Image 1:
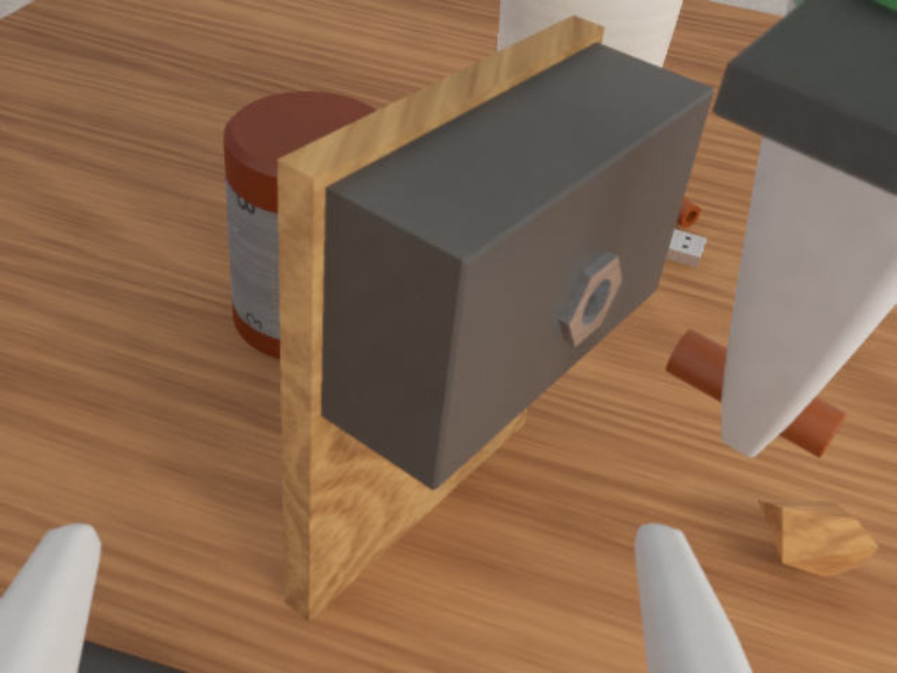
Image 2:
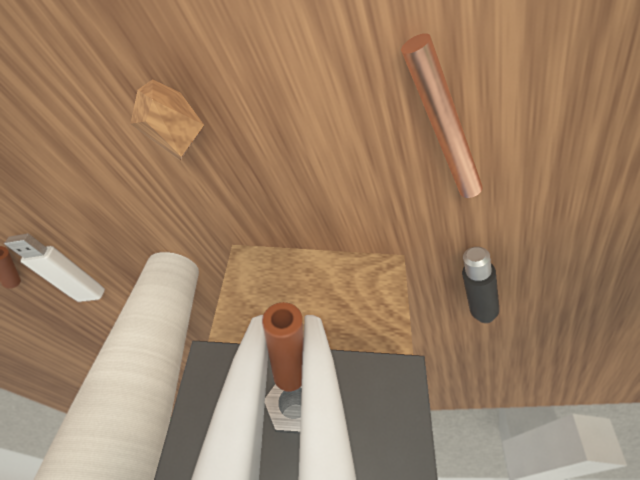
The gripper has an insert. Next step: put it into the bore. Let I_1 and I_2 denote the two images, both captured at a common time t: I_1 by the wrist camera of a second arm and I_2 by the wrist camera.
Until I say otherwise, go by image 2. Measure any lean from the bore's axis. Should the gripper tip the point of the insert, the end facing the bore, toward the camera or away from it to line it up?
Away from it
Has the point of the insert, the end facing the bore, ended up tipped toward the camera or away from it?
Toward the camera
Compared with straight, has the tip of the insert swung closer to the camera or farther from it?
closer
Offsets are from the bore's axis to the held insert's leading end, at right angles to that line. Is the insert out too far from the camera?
Yes
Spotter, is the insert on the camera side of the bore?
No
